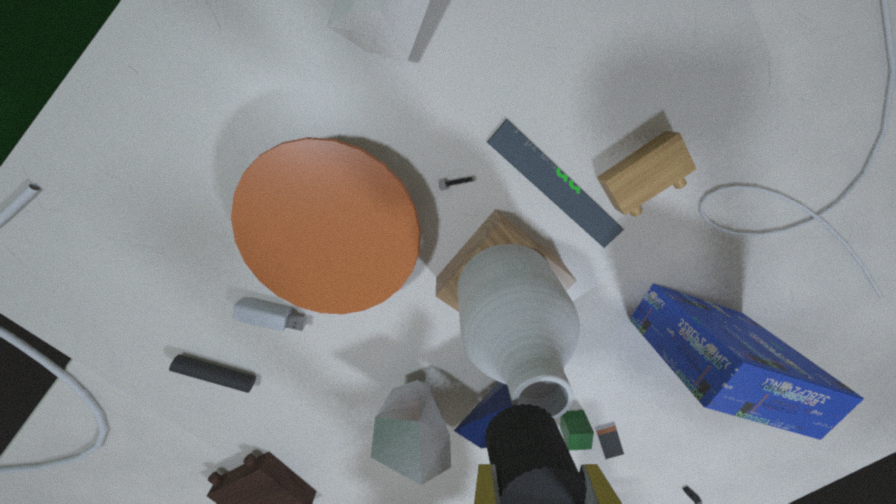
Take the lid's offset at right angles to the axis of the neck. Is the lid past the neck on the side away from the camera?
Yes
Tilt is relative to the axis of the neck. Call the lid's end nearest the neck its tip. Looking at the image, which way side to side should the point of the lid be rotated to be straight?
Right
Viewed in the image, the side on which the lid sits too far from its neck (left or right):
Left
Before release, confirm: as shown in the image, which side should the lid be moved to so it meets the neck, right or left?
Right
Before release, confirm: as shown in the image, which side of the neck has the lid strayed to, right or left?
Left
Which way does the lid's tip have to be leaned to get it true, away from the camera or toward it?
Toward
